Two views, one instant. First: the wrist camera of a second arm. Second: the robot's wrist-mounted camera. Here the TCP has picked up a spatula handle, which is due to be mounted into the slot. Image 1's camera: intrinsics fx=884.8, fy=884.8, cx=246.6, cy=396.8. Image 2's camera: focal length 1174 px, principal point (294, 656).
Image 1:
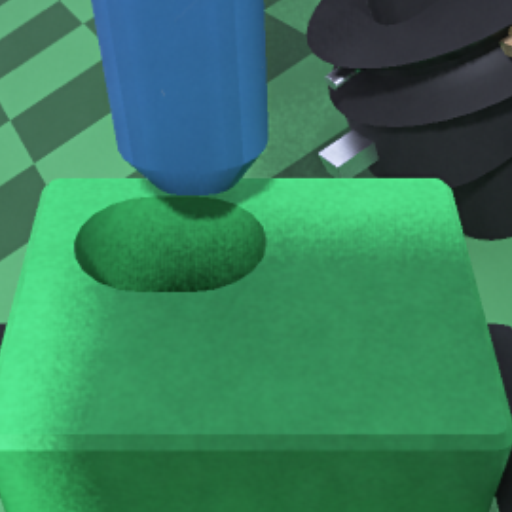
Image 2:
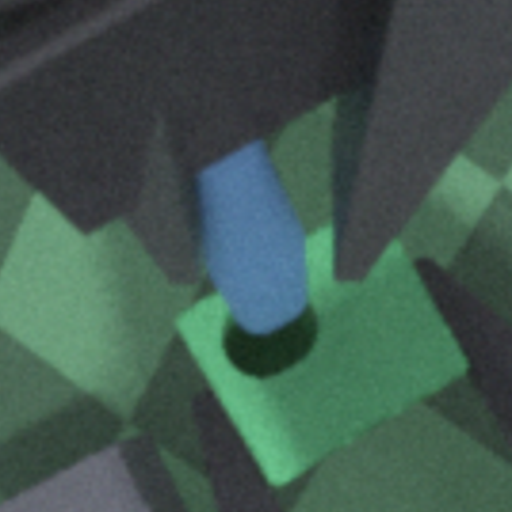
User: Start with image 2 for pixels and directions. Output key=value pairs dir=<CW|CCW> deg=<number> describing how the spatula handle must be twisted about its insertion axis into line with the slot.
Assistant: dir=CCW deg=3

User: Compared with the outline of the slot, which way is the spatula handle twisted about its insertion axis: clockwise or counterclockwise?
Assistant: It's twisted clockwise.

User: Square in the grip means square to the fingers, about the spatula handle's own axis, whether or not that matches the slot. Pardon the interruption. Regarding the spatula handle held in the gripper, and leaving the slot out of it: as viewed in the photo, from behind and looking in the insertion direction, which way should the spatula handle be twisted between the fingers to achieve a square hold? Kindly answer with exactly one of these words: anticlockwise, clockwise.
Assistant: clockwise

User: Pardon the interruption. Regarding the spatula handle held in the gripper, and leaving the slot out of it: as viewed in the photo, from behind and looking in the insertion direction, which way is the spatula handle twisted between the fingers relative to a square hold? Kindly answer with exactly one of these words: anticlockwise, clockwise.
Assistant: anticlockwise

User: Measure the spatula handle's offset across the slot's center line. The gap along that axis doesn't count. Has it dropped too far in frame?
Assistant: No

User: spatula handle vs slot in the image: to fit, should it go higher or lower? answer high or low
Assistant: low

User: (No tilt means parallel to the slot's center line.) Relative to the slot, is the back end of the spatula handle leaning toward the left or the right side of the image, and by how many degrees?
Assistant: Toward the left side, 2 degrees

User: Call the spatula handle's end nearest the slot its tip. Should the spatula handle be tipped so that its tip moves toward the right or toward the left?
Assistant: Its tip should move toward the left.
